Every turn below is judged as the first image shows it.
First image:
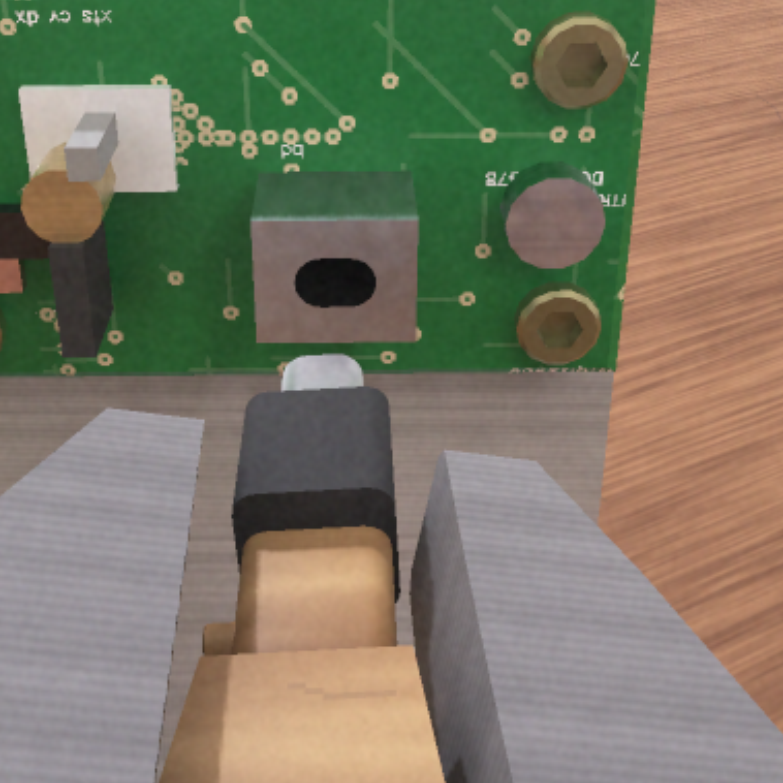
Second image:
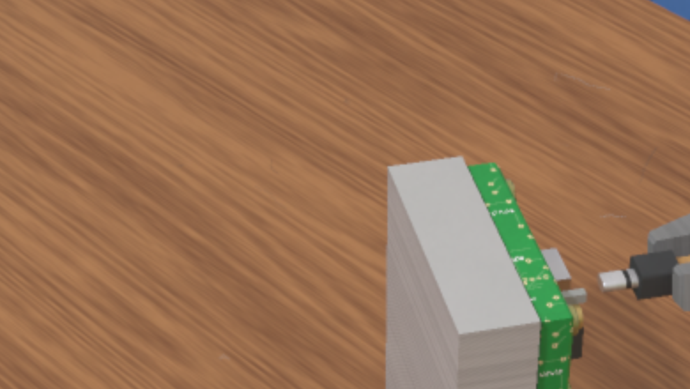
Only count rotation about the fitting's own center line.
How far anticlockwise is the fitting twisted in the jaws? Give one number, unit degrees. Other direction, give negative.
13
